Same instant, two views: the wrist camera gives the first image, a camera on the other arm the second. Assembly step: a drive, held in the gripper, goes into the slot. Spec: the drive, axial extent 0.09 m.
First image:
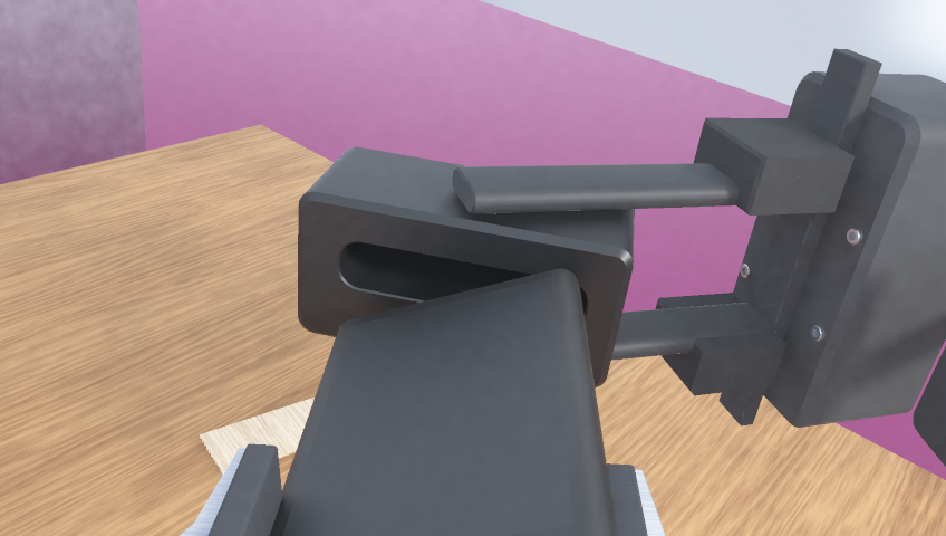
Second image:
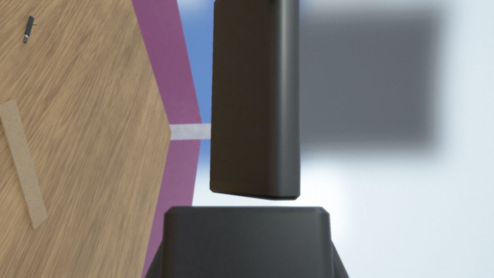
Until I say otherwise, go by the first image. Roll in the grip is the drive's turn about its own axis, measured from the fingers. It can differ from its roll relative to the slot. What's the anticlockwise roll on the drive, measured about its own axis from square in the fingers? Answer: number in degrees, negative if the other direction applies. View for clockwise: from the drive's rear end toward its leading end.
19
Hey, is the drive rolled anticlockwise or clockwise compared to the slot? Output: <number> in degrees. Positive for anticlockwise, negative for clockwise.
23
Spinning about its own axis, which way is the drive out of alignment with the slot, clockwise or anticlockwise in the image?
It's out anticlockwise.
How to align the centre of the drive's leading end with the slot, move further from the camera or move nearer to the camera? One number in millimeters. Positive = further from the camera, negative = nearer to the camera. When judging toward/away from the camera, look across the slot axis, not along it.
-3.4
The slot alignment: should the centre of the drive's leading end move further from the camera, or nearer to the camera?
Nearer
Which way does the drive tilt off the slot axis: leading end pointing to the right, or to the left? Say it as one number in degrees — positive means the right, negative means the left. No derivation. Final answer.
-8
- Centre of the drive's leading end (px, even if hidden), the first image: [457, 310]
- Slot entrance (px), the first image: [460, 286]
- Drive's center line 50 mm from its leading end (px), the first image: [442, 439]
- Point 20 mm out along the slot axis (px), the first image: [443, 326]
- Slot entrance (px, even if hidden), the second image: [256, 213]
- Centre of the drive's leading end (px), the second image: [246, 195]
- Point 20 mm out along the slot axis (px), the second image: [256, 160]
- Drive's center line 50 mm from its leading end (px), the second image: [247, 66]
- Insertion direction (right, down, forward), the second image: [0.00, 0.97, -0.25]
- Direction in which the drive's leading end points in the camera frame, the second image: [-0.01, 0.99, -0.11]
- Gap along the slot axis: 6.4 mm
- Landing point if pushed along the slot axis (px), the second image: [246, 213]
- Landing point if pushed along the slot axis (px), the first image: [461, 298]
